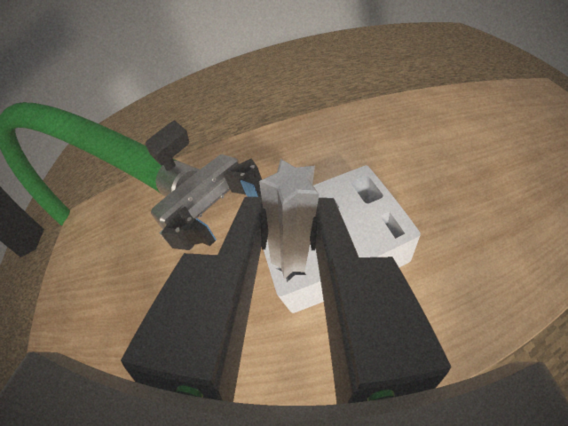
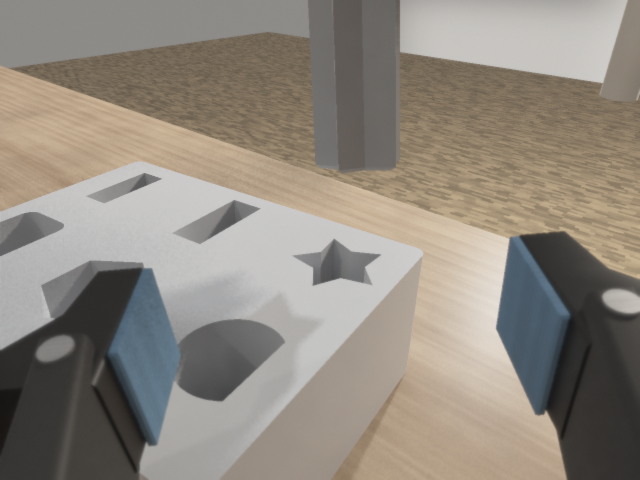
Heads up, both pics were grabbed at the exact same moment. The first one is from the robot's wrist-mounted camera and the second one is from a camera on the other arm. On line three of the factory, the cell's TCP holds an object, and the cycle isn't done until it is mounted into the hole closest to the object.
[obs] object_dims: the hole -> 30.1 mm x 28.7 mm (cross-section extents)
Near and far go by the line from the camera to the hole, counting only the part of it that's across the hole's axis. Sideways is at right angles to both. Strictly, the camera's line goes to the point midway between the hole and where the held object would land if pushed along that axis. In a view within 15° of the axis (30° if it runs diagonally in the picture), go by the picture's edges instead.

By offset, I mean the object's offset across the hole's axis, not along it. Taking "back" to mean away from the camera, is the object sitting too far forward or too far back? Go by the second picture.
too far back

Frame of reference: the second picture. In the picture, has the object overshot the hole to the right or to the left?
It has overshot to the right.

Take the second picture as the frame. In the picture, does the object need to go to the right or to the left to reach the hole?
It needs to go to the left.

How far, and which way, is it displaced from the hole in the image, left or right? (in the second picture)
5 mm right

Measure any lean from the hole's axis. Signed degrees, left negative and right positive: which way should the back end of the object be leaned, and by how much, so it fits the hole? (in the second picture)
+5°

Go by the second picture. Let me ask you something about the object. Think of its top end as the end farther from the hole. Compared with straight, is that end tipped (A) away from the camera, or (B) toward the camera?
A

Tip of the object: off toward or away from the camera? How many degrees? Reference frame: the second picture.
Toward, 14°

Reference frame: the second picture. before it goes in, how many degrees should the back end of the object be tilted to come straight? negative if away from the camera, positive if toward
+14°
